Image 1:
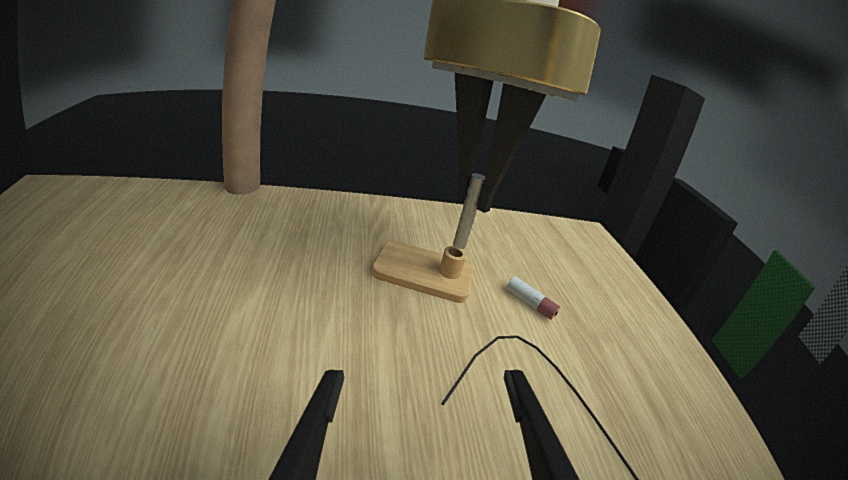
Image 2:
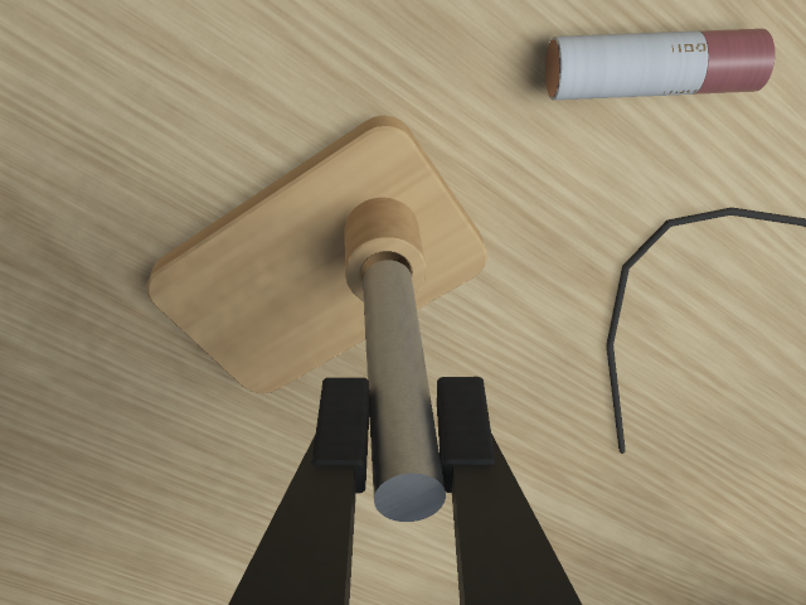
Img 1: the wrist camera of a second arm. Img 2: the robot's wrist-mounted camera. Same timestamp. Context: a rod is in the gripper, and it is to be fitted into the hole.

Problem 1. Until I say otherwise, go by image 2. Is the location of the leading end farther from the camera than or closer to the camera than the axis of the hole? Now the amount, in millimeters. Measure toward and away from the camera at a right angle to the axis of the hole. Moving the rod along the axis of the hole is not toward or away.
2.2 mm closer

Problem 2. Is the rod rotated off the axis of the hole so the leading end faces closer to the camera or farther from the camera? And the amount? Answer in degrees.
0°

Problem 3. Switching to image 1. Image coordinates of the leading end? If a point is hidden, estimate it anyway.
[459, 245]

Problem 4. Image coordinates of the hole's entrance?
[455, 252]

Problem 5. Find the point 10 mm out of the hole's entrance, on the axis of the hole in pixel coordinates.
[458, 242]

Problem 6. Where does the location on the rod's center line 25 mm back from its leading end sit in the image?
[466, 219]

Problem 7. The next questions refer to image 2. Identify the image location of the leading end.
[387, 281]

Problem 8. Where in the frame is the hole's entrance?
[386, 273]

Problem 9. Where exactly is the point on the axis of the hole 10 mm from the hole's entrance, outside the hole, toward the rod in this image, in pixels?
[388, 297]

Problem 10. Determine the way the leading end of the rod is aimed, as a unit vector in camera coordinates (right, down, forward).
[-0.07, -0.56, 0.82]

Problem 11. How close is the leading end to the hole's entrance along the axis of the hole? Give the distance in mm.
6.7 mm

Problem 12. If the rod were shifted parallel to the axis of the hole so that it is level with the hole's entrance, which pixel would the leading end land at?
[385, 265]

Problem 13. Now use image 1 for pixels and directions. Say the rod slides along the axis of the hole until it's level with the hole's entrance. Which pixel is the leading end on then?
[457, 251]

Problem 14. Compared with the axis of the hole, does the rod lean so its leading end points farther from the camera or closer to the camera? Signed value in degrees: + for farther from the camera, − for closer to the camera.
0

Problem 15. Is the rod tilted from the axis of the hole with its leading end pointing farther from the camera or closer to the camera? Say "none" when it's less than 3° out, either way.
none
